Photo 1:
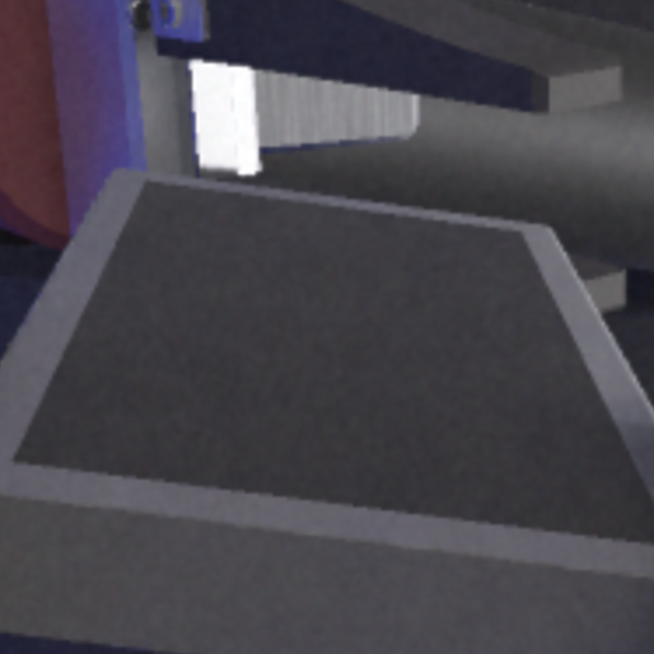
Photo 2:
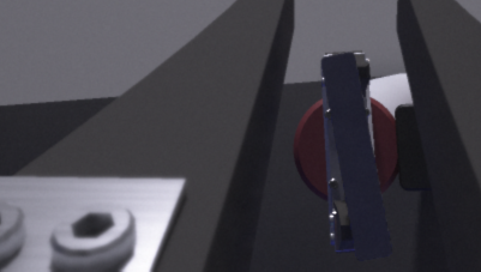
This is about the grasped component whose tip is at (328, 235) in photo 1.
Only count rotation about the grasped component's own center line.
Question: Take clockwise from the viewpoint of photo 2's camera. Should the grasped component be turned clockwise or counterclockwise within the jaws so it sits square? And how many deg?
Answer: 7° clockwise
